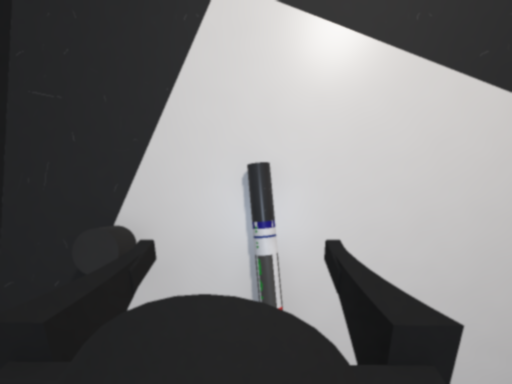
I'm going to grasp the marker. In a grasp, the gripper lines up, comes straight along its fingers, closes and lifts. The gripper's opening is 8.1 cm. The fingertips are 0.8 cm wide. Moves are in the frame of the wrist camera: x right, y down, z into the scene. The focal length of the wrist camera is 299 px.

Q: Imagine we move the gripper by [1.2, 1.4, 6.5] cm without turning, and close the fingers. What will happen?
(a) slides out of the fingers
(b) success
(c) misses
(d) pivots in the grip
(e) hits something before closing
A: b

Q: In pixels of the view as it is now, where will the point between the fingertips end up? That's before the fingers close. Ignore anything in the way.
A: [261, 251]

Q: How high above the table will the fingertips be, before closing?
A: 0.7 cm
